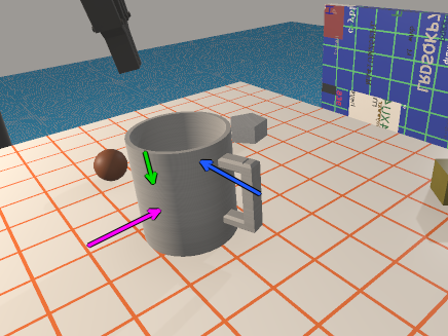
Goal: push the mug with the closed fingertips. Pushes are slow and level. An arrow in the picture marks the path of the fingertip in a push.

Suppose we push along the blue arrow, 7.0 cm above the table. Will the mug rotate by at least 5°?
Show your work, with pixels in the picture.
The push goes from (259, 193) to (201, 161).
In the picture, it goes mostly left.
The center of mass is at (192, 189). Projected to the push's height, it's at (187, 153).
The push's line passes through the center of mass.
Pushing left, through the center of mass, slides it with almost no turn.
Answer: No
